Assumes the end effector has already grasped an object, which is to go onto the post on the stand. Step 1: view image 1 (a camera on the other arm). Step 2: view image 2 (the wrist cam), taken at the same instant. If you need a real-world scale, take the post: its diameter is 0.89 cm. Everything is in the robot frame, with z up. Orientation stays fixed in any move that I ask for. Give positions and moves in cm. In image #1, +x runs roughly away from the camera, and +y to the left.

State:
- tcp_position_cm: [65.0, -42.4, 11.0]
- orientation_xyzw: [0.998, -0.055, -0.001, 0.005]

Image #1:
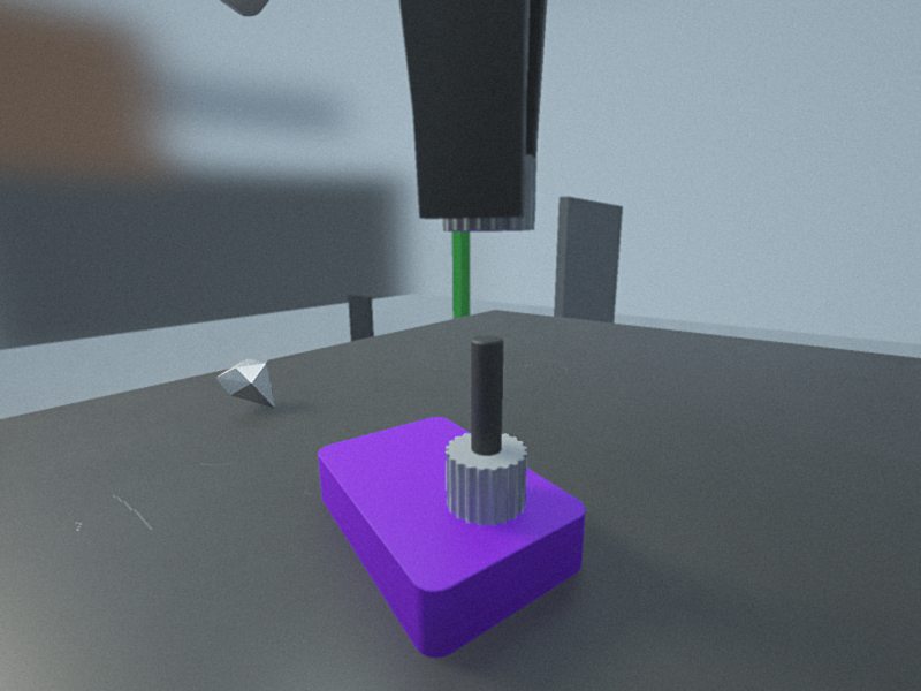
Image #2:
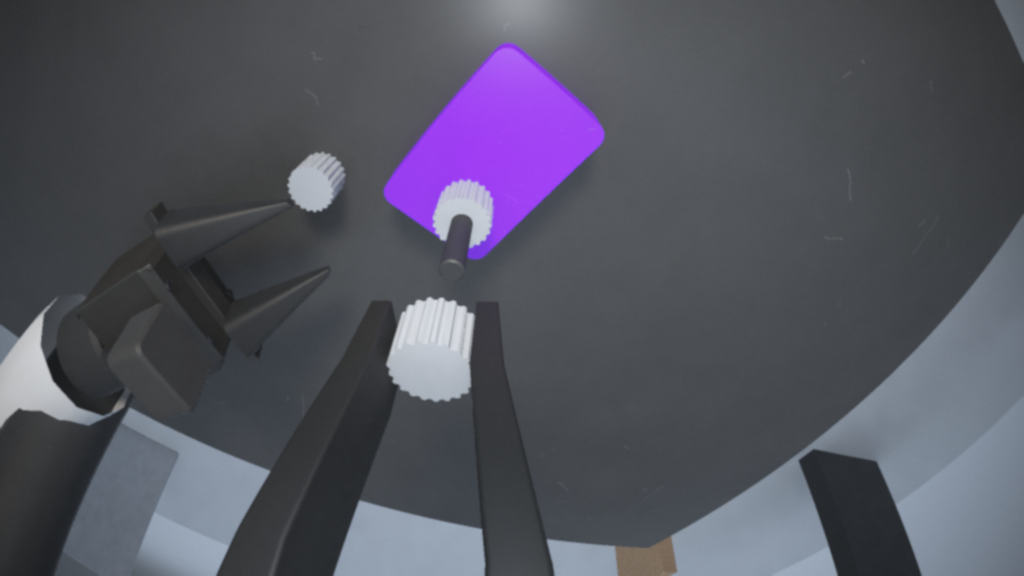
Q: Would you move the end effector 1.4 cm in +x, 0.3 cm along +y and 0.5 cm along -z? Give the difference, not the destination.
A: [1.4, 0.3, -0.5]
